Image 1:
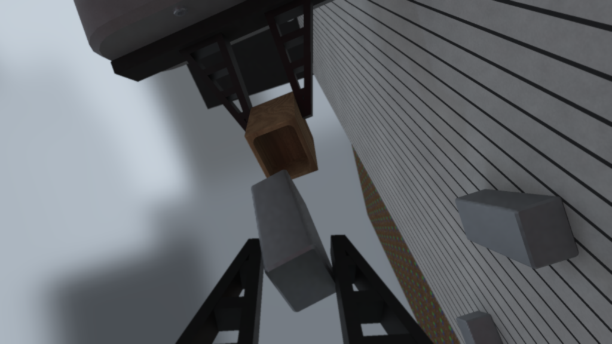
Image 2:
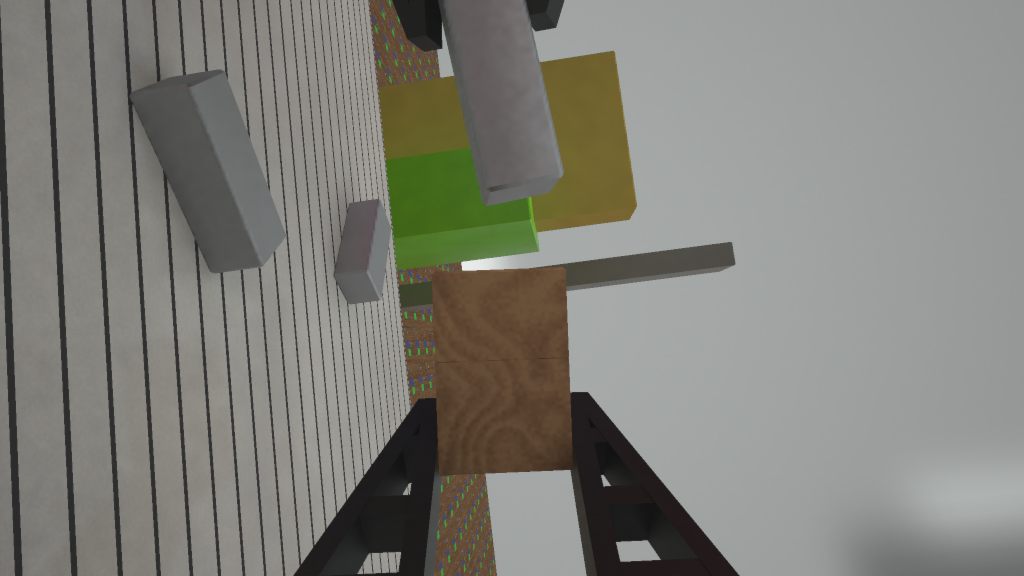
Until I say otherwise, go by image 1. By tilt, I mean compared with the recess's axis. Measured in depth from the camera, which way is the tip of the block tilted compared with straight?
Away from the camera

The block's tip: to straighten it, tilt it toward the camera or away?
Toward, by 5°.

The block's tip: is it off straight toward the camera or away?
Away, by 5°.

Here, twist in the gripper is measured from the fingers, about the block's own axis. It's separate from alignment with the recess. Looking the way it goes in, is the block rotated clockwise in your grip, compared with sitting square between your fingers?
No

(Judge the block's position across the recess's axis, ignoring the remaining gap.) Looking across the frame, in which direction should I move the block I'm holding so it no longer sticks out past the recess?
To the right.

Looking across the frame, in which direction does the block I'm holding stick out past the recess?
To the left.

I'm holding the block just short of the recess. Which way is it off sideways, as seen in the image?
Left.

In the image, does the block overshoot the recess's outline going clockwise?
No.

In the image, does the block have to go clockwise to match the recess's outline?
Yes.

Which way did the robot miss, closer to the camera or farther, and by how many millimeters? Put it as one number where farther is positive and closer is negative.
+8.6 mm

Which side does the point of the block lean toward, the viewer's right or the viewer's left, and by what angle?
The viewer's left, 9°

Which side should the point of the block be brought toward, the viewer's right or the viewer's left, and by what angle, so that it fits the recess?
The viewer's right, 9°
